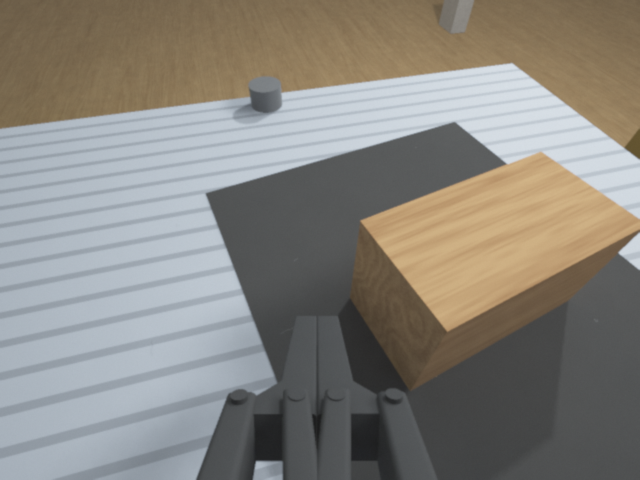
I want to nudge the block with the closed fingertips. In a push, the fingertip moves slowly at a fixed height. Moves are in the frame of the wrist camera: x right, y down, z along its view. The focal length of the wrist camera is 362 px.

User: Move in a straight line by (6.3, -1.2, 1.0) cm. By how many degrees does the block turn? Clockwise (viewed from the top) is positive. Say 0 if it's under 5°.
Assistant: -12

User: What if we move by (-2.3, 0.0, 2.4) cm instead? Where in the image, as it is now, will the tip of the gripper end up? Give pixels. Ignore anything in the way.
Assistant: (268, 319)

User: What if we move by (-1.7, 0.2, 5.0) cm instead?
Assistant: (286, 313)

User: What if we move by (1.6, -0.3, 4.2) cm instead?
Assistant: (347, 306)

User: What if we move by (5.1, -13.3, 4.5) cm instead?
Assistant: (411, 62)
